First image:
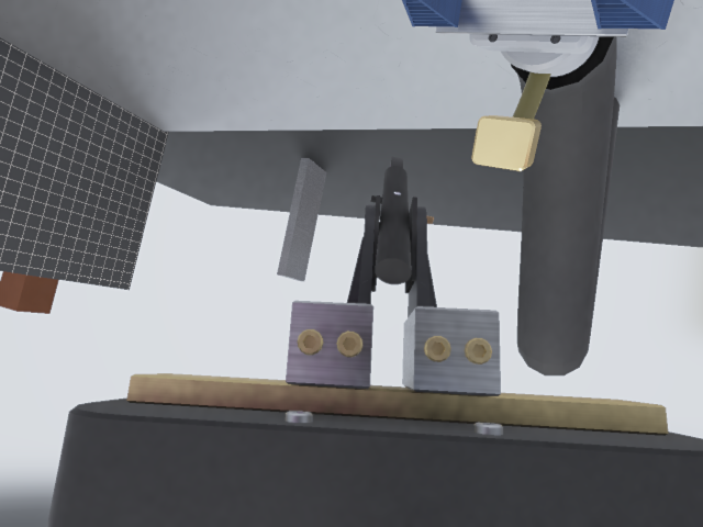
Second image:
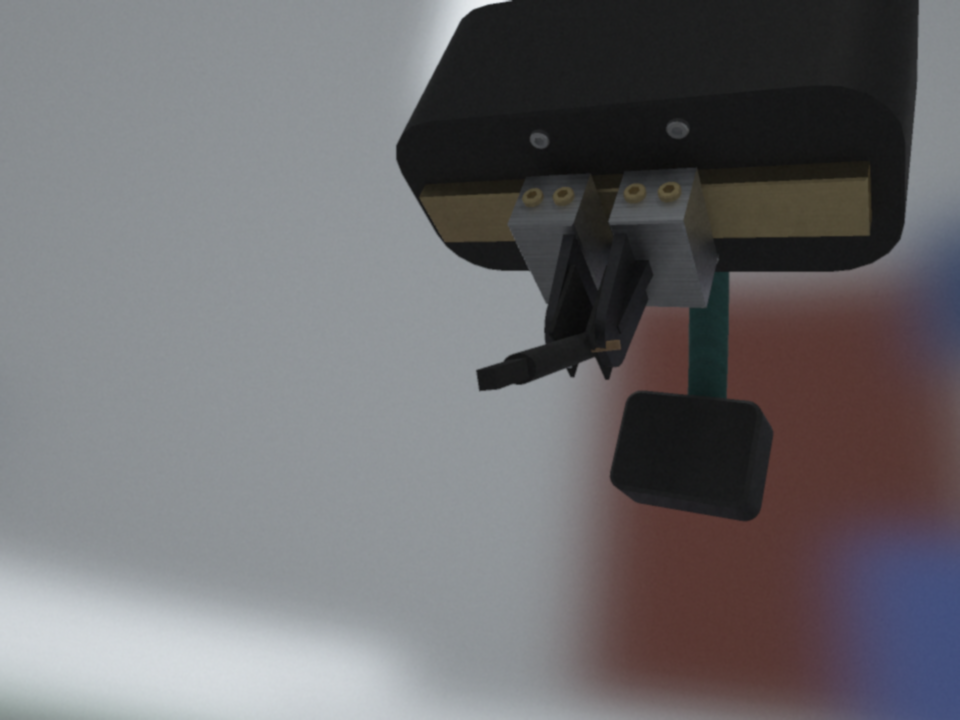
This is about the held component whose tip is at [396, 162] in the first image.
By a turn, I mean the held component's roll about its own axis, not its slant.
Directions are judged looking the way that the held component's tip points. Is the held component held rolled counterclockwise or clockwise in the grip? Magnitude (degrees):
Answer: 9° clockwise

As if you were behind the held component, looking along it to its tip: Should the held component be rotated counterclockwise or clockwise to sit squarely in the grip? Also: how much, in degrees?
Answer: 9° counterclockwise
